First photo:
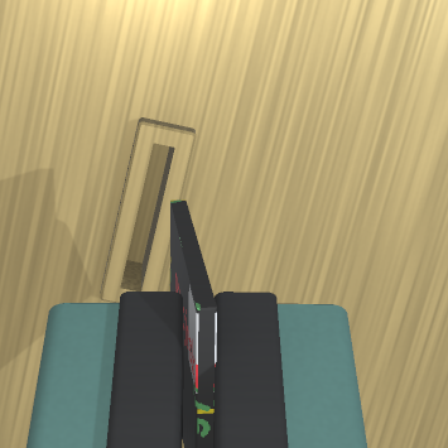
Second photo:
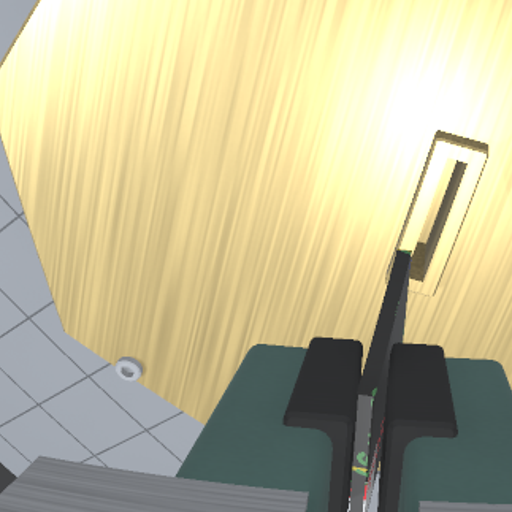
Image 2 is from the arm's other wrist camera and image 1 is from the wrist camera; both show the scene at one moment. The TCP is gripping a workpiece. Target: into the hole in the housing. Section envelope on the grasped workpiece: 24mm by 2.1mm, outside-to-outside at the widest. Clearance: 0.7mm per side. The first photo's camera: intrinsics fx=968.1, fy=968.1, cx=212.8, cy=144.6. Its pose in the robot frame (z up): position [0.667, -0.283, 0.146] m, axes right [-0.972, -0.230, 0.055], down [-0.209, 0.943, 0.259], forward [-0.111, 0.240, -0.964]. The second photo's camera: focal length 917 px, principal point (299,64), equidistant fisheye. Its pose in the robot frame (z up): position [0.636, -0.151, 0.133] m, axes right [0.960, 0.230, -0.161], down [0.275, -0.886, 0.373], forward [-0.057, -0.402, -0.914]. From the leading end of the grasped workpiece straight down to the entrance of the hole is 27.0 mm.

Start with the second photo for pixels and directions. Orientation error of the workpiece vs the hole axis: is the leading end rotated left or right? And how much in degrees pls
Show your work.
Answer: Leading end at (398,317)
30 mm back along its center line: (362,456)
If it were straight, that would be at (379,464)
The difference has a component of 17.8 px left
At about 8.26 px/mm, that's 17.8 / 8.26 = 2.2 mm
Its rear end leans asin(2.2 / 30) = 4° that way, so its leading end points right
Final answer: right, 4°
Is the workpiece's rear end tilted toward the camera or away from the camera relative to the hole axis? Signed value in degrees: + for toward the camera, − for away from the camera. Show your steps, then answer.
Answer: If it were straight, the workpiece would be seen about 38° from end-on
It's seen about 36° from end-on
Its rear end leans 38 - 36 = 2° toward the camera, so its leading end points away from the camera
Final answer: 2
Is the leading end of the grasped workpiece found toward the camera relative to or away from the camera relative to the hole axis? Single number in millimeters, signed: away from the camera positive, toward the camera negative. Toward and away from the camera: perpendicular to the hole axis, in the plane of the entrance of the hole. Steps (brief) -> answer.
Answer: The second photo: leading end at (398,317), hole at (435,222)
The first photo: leading end at (177,282), hole at (147,219)
Let g be the gap along the axis, d the offset away from the second photo's camera, and s the offset to the right in the second photo
s ≈ -4.4 mm
In the second photo it looks 14.4 mm out along the axis: 0.53 g + 0.85 d + 0.02 s = 14.4
In the first photo it looks 8.5 mm out along the axis: 0.33 g - 0.94 d + 0.04 s = 8.5
Solving: g = 27.0 mm, d = 0.2 mm
Final answer: 0.2
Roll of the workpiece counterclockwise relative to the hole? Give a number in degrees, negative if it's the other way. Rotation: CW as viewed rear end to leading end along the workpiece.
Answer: 13
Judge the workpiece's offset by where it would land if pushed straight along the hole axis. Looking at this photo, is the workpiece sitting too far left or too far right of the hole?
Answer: It's sitting too far left.
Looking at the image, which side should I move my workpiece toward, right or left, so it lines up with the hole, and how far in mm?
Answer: Right, 4.4 mm
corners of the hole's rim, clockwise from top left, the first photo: (153,142), (175,147), (141,292), (120,288)
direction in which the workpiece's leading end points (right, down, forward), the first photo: [-0.13, -0.29, 0.95]
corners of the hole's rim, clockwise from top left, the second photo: (447,157), (468,163), (422,282), (404,277)
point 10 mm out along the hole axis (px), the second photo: (433,254)
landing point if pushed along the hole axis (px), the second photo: (409,222)
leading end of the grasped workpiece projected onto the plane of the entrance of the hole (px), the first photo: (174,217)
